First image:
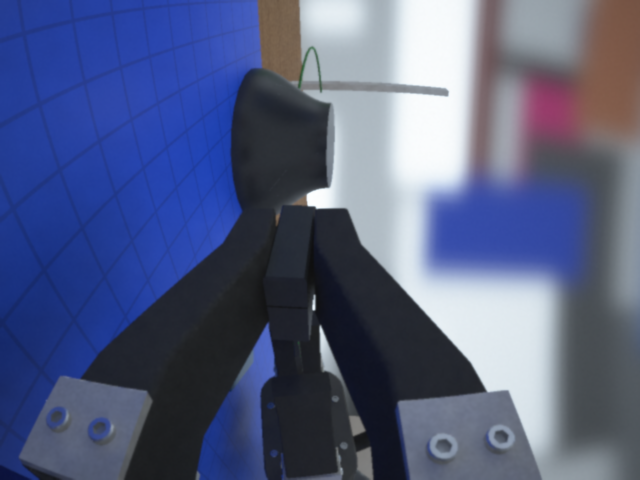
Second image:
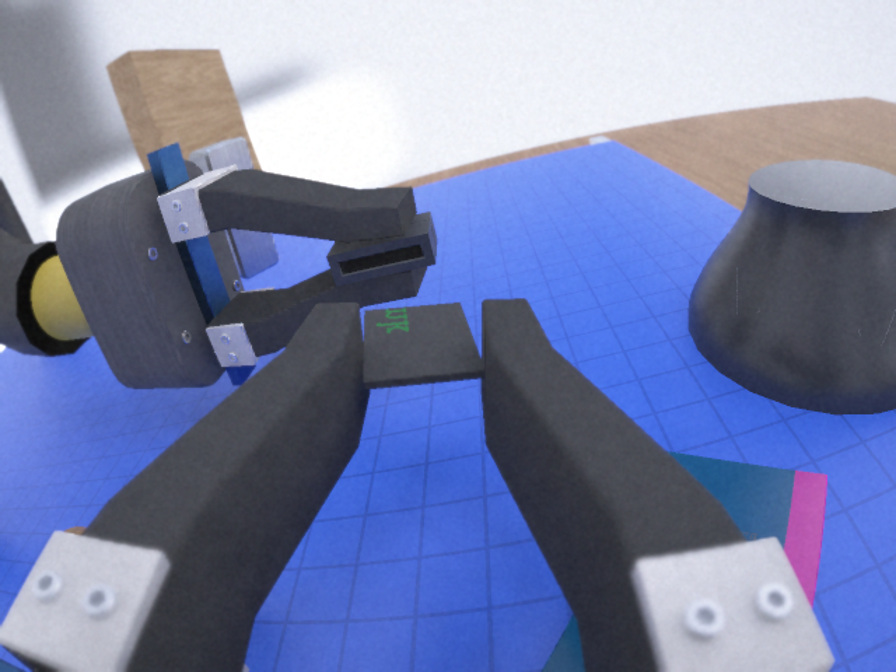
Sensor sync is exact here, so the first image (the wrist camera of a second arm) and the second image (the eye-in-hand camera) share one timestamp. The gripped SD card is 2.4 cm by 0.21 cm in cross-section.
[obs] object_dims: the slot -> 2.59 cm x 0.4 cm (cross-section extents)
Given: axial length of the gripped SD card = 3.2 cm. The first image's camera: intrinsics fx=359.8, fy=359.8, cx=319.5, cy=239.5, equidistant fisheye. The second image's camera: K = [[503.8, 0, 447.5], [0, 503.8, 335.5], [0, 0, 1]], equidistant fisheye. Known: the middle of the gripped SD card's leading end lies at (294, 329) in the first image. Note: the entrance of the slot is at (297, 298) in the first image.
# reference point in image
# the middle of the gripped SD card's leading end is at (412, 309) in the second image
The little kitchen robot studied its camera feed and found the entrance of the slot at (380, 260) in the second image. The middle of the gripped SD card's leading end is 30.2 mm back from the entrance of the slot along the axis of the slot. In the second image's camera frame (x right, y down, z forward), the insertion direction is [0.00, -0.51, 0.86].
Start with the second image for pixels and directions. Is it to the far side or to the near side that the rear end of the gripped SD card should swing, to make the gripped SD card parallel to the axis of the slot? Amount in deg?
Far side, 3.7°

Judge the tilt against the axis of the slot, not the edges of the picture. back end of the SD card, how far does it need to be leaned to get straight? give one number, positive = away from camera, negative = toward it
+3.7°

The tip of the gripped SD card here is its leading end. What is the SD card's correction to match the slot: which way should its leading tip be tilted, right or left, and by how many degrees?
Right, 7.1 degrees

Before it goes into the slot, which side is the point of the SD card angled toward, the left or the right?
It's angled toward the left.

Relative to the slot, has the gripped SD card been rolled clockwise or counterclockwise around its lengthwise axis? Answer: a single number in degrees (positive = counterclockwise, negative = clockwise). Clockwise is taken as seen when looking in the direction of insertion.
-11.1

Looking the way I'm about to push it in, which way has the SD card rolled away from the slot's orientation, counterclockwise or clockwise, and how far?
Clockwise, 11.1°.
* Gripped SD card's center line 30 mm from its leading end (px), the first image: (299, 361)
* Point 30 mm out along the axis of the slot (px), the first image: (301, 352)
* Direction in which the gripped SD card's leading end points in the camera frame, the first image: [-0.02, -0.69, -0.72]
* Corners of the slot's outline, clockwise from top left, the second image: (338, 263), (420, 245), (423, 257), (342, 275)
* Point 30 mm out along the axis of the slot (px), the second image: (366, 305)
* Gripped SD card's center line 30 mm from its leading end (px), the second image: (423, 374)
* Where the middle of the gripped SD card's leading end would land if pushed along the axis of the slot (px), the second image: (418, 263)
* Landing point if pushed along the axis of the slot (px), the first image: (289, 273)

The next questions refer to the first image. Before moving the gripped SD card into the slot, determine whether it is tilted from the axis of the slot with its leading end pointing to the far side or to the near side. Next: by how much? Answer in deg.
Near side, 7.9°

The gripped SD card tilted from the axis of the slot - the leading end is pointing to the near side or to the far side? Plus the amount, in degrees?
Near side, 7.9°
